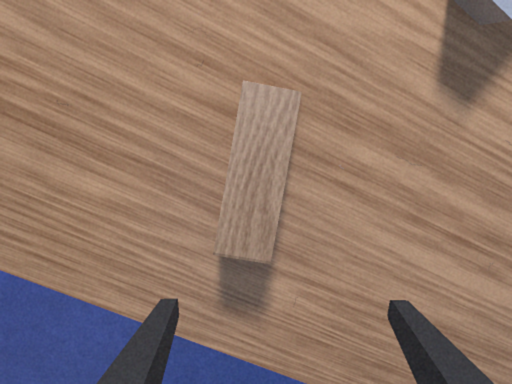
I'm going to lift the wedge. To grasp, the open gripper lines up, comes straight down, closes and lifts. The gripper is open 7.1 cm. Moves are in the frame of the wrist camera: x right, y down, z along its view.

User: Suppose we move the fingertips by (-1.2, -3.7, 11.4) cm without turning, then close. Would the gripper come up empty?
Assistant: No
